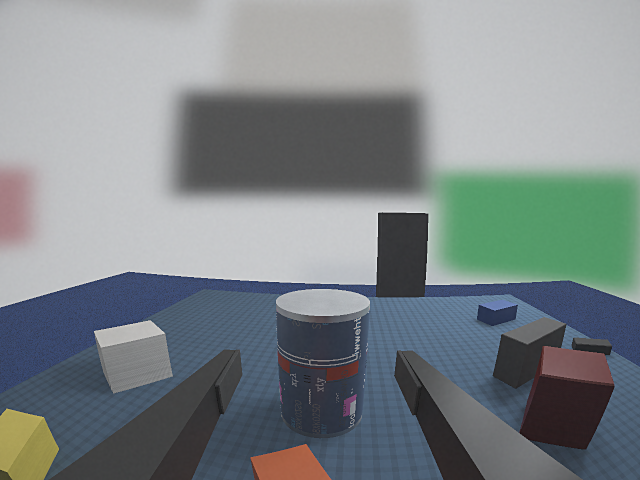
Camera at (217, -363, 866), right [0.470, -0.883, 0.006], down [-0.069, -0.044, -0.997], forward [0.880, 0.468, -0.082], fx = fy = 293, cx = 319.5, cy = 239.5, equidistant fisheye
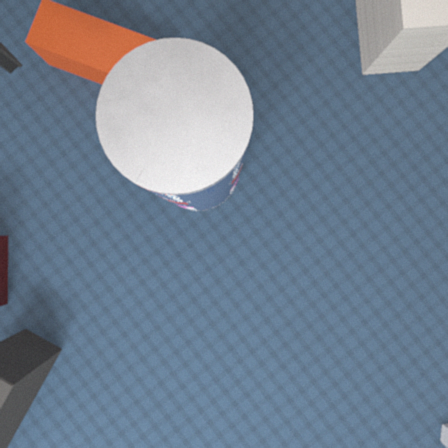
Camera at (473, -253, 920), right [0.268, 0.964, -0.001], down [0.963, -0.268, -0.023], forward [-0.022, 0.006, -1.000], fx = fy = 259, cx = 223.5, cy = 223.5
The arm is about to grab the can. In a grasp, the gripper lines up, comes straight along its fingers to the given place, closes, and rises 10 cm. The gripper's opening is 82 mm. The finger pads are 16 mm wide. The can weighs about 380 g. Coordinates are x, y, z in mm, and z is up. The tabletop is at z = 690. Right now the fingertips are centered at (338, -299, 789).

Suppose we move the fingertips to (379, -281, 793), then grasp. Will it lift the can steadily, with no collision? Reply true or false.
false

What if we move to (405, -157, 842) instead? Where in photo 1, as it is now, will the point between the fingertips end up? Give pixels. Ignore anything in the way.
(220, 241)

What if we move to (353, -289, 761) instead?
(316, 389)
